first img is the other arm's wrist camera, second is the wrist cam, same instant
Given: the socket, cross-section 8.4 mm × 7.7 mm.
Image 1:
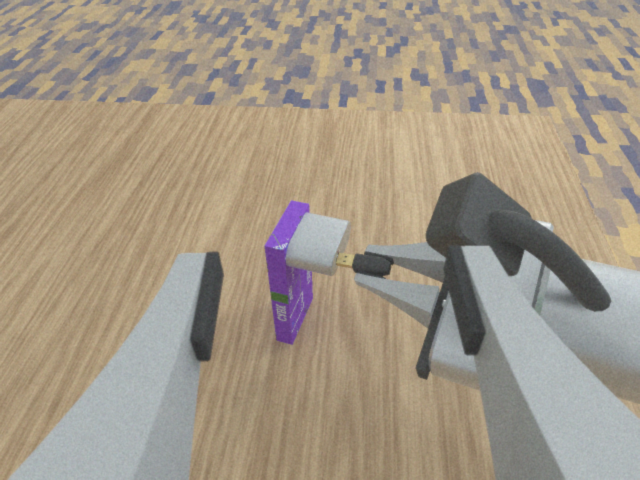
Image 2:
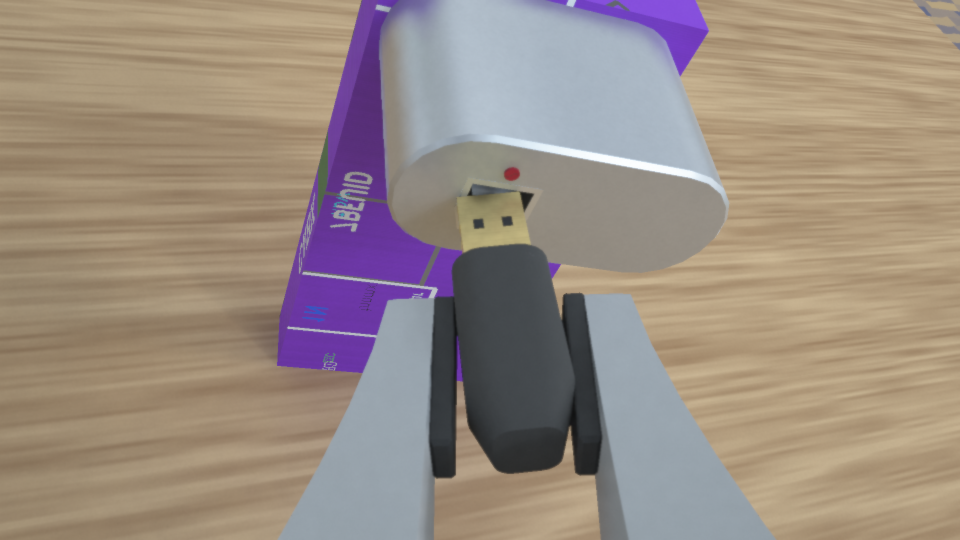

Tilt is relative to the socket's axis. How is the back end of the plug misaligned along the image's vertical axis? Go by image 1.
Tilted up
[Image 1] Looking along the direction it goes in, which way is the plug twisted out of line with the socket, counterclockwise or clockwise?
It's twisted 20° counterclockwise out of line.
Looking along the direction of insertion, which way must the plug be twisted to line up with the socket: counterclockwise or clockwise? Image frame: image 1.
clockwise
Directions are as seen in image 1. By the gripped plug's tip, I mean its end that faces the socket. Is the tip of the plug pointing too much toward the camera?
No
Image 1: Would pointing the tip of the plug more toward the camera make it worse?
No
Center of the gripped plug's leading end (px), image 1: (338, 260)
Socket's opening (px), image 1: (337, 258)
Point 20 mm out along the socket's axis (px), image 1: (366, 264)
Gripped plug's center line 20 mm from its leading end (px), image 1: (366, 264)
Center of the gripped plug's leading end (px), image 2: (488, 214)
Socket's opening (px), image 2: (493, 208)
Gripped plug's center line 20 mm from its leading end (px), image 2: (507, 329)
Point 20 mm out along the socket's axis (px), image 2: (513, 336)
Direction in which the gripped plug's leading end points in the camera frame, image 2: [-0.10, -0.69, 0.71]
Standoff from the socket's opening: 0.6 mm
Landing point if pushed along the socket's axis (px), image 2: (488, 211)
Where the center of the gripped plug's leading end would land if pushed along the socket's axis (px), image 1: (337, 259)
